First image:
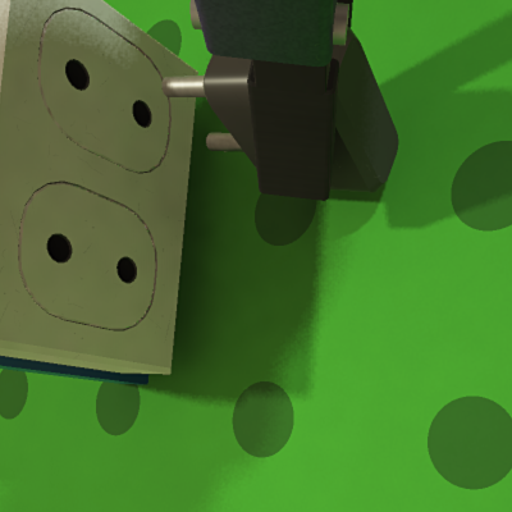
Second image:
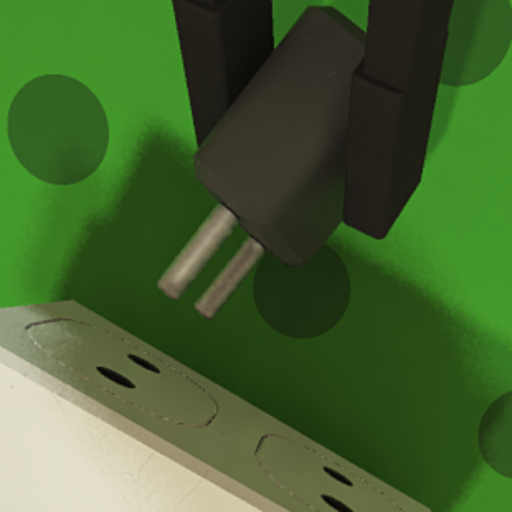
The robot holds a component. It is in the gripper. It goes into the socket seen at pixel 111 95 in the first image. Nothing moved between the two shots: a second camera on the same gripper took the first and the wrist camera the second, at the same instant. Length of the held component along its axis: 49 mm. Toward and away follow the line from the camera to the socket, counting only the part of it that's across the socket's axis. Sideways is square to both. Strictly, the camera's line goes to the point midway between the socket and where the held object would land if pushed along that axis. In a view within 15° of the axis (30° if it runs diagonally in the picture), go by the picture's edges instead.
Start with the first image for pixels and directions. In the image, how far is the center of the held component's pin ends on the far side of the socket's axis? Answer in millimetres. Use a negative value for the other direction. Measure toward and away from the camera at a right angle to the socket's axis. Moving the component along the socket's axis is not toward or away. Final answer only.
10.7

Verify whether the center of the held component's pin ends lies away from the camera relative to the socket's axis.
yes

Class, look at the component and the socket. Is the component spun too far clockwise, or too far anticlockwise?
clockwise

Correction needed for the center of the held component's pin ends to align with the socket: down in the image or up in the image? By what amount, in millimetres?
8.8 mm up

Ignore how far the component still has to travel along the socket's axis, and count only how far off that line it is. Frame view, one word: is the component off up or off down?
down

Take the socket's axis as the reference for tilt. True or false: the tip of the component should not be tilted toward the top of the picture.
True
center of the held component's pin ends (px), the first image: (189, 115)
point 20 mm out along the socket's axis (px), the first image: (173, 75)
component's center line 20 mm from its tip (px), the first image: (257, 116)
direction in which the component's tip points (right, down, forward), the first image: [-0.86, -0.21, 0.47]
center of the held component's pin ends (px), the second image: (184, 304)
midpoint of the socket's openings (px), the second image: (130, 369)
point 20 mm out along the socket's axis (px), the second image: (188, 259)
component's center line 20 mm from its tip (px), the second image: (257, 212)
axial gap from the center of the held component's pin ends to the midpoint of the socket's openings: 11.9 mm
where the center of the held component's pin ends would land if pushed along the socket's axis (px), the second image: (153, 363)
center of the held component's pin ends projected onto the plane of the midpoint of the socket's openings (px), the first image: (154, 125)

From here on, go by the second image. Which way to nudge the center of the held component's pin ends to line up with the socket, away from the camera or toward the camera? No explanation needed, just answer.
toward

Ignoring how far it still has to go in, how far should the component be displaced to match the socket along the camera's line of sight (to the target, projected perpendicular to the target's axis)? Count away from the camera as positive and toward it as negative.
-13.6 mm

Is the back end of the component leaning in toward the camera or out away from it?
away
